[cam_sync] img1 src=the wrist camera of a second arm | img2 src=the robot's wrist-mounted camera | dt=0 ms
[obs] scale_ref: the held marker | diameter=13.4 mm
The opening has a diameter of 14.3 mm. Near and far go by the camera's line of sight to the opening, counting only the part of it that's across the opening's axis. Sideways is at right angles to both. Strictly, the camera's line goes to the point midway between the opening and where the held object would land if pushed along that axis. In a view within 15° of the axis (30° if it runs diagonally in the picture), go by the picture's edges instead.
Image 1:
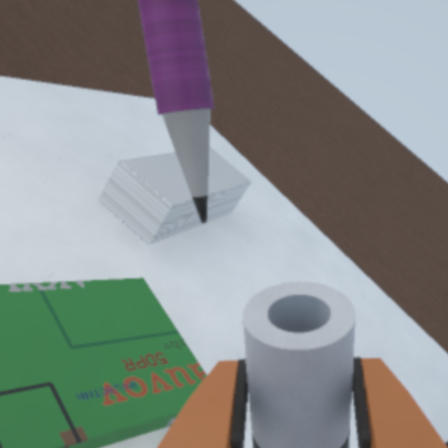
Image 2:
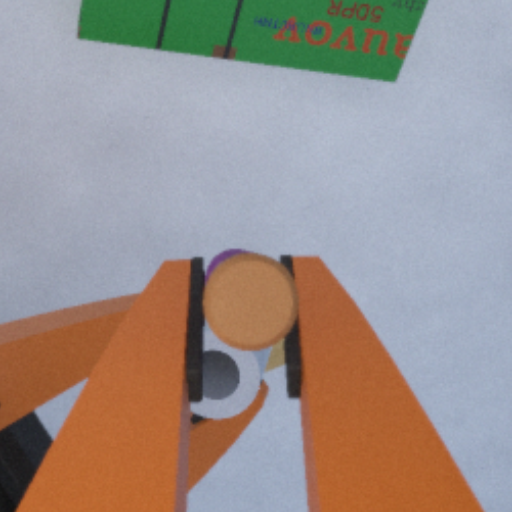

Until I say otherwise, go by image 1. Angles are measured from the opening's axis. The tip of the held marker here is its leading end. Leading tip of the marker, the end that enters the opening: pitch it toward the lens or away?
Away
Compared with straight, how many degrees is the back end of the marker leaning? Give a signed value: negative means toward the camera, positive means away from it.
+19°
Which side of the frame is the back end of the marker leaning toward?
Left
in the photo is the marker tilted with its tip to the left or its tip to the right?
right
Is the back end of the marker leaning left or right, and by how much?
Left, 4°
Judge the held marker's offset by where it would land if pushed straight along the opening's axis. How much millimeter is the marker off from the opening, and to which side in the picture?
21 mm to the left
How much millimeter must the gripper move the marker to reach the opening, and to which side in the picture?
21 mm to the right
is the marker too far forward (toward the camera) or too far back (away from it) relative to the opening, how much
too far back, 26 mm
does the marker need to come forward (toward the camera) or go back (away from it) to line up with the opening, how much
forward, 26 mm
